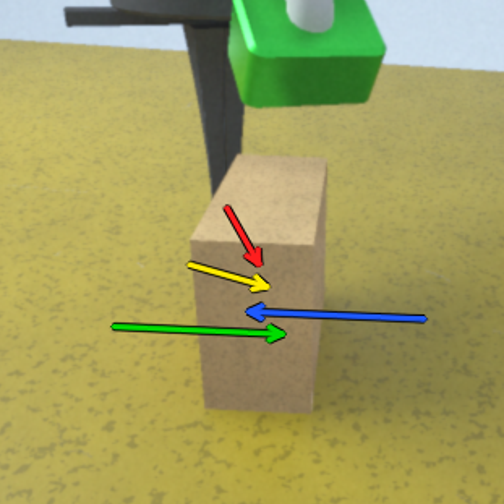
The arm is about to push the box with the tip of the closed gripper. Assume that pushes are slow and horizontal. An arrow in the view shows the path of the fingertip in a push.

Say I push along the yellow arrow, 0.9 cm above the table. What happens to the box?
It slides, and turns clockwise by about 25° (seen from above).

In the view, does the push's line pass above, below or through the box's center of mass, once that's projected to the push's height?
Above it

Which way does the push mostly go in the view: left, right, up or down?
right
